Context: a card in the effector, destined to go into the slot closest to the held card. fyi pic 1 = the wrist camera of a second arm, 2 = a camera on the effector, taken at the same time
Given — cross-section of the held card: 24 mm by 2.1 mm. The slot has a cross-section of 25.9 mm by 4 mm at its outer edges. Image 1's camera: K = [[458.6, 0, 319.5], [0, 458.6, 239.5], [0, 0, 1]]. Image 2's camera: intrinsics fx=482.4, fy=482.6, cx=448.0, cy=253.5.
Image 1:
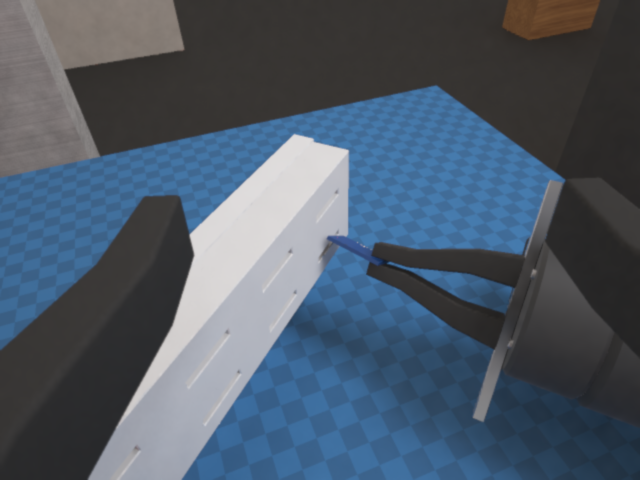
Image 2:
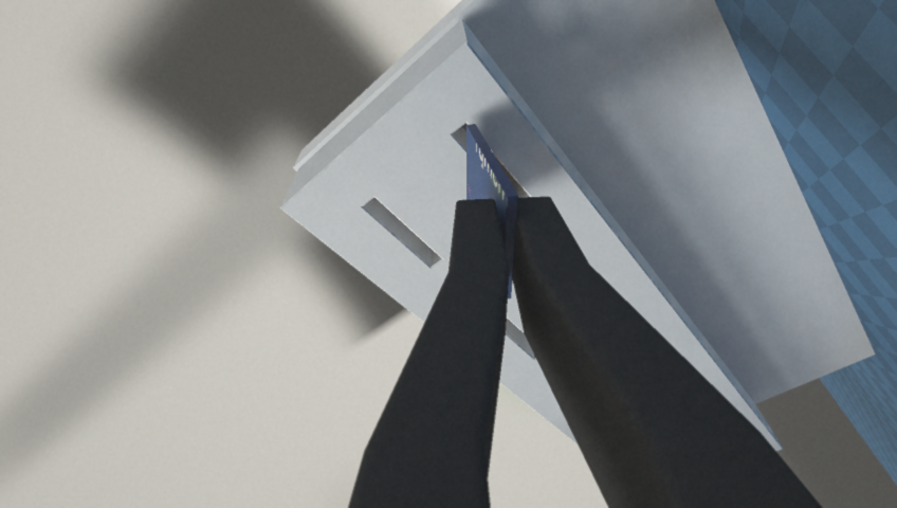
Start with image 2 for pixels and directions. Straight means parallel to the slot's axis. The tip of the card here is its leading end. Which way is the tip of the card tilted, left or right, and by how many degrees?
Left, 8.9 degrees

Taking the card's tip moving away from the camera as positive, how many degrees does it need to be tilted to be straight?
2.4°

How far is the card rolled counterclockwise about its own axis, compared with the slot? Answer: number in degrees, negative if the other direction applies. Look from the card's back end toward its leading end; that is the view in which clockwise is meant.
-38.5

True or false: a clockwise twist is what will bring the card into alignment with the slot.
False
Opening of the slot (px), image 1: (329, 245)
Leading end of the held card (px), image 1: (334, 236)
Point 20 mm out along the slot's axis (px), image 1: (361, 255)
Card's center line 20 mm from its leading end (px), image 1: (365, 252)
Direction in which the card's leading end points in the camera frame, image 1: [-0.83, -0.43, 0.34]
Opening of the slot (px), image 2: (493, 167)
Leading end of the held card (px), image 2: (470, 172)
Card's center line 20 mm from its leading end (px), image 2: (492, 217)
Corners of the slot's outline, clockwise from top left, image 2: (452, 134), (466, 123), (530, 198), (517, 207)
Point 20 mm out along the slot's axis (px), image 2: (503, 212)
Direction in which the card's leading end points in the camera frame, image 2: [-0.19, -0.60, 0.78]
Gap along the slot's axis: 1.9 mm
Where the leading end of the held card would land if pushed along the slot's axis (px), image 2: (470, 168)
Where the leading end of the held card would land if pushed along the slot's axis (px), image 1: (331, 236)
